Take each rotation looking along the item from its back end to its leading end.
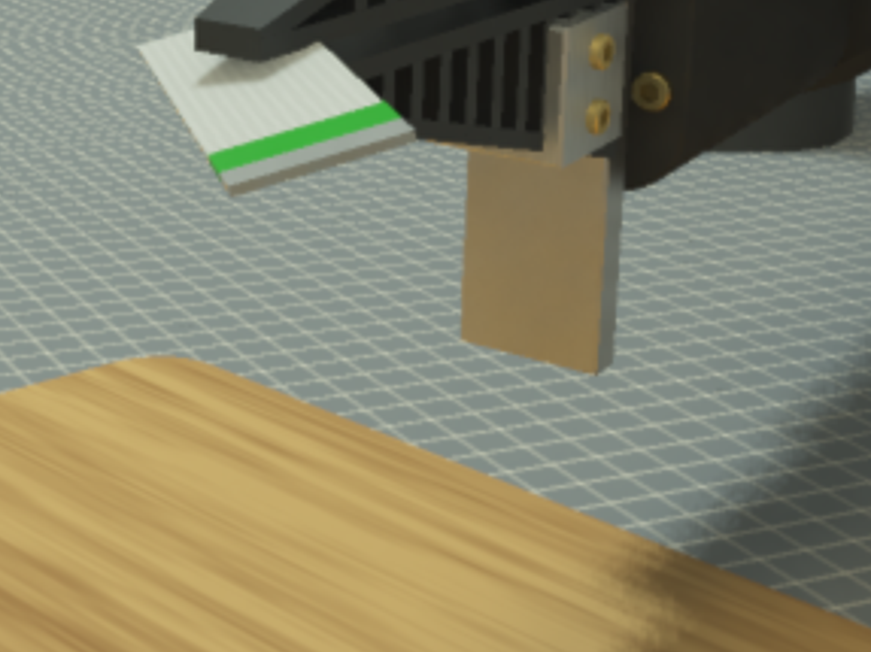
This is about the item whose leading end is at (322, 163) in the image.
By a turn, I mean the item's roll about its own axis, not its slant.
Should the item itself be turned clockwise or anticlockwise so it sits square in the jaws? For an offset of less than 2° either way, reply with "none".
Anticlockwise

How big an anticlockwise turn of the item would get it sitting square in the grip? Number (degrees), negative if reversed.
+15
